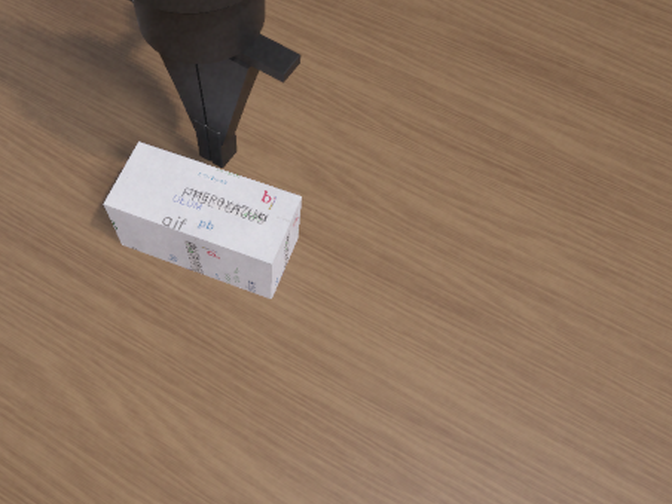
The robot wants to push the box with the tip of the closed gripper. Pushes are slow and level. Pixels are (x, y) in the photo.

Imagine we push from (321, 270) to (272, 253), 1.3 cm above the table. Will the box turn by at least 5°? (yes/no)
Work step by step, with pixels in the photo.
In the photo, it goes mostly left.
The center of mass is at (206, 222). Projected to the push's height, it's at (208, 231).
The push's line passes through the center of mass.
Pushing left, through the center of mass, slides it with almost no turn.
Answer: no
